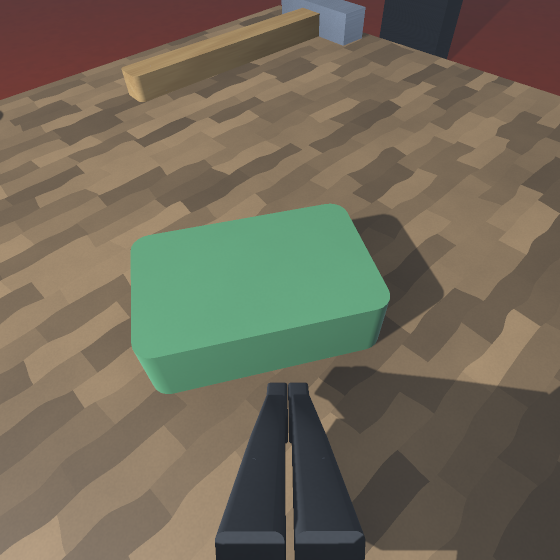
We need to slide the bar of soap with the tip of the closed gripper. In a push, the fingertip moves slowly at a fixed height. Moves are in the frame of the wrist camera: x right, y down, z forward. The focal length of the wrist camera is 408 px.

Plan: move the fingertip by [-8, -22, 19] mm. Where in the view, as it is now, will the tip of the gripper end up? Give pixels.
[266, 319]

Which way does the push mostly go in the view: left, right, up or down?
up

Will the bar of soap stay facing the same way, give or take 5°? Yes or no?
Yes
